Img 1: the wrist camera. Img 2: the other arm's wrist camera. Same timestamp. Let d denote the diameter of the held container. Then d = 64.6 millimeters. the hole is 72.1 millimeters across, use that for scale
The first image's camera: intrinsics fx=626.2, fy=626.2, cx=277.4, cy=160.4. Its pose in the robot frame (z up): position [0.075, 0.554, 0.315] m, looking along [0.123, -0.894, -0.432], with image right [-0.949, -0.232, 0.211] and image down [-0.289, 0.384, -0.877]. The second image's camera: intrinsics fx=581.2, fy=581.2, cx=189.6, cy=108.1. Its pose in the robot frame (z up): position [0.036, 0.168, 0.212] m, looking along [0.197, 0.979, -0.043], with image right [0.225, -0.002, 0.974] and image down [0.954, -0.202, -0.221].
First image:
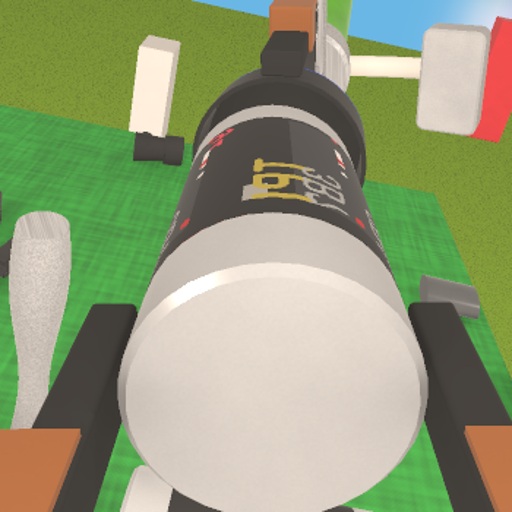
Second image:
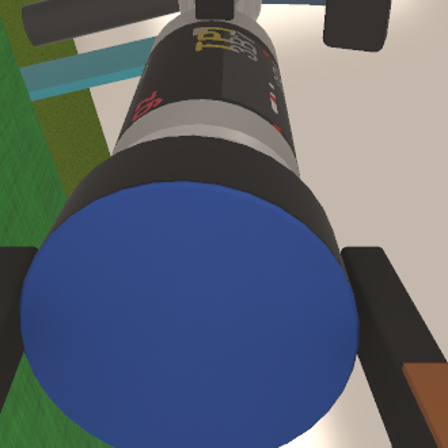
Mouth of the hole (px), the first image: (277, 164)
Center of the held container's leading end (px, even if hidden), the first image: (272, 182)
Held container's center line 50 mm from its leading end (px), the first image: (272, 238)
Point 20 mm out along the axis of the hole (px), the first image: (272, 180)
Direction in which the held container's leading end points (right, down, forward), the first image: [-0.01, -0.33, 0.94]
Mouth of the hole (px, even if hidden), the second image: (193, 267)
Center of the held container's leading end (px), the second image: (200, 220)
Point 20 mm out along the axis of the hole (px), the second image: (197, 229)
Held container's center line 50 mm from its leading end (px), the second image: (206, 142)
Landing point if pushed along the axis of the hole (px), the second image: (195, 265)
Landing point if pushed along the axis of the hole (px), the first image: (279, 162)

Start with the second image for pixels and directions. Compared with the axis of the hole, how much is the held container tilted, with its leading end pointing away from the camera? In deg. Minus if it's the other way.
+7

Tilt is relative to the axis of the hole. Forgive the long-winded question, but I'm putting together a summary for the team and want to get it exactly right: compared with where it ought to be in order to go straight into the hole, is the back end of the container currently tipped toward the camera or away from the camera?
Toward

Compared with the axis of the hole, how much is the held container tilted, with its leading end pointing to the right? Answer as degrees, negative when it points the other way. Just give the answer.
+1
